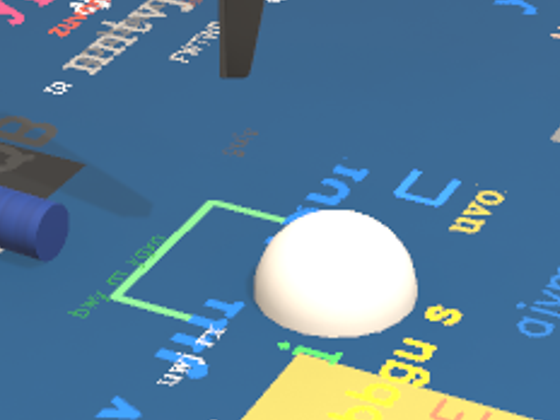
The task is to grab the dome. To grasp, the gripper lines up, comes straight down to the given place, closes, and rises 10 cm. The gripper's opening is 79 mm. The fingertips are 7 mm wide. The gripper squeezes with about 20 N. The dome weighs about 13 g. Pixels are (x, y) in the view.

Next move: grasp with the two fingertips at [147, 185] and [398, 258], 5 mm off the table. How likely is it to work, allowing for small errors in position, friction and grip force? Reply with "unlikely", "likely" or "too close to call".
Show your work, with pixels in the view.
Way in: a finger hits the dome at [395, 238].
Answer: unlikely
